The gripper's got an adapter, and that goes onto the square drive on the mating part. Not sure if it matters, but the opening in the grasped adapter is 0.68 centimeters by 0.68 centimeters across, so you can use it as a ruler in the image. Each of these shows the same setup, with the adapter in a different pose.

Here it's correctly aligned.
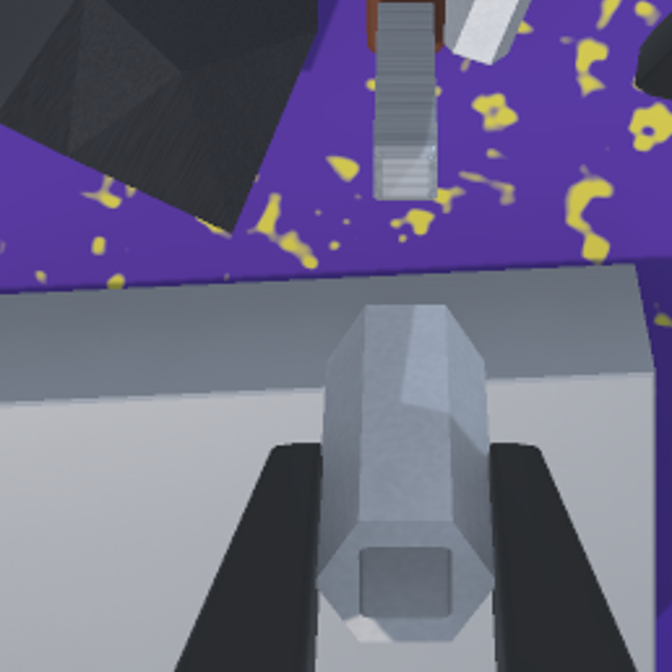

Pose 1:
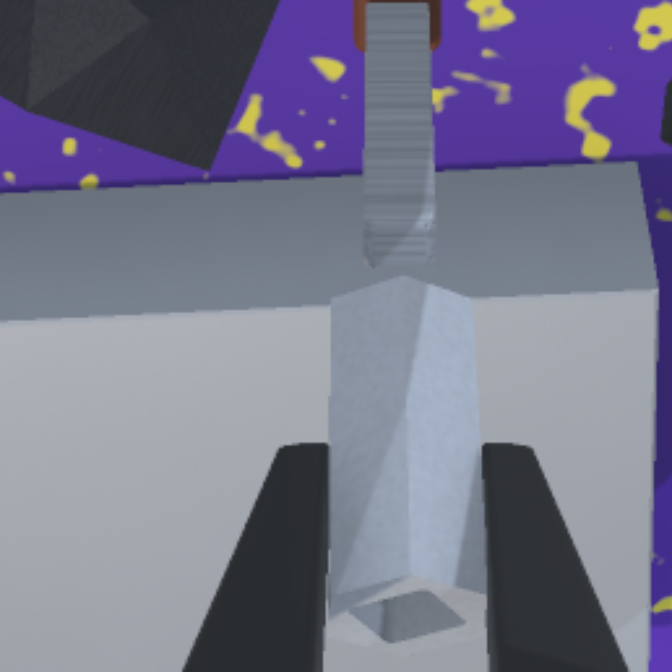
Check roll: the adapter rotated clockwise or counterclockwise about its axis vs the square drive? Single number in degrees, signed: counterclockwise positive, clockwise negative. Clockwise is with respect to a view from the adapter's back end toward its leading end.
28

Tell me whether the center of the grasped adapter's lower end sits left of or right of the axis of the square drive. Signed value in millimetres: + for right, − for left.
0.0

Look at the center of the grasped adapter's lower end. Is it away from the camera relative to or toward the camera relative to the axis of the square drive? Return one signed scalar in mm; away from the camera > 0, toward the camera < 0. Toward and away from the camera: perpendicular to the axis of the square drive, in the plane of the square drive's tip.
0.1
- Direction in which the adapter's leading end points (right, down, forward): [-0.02, -0.71, 0.70]
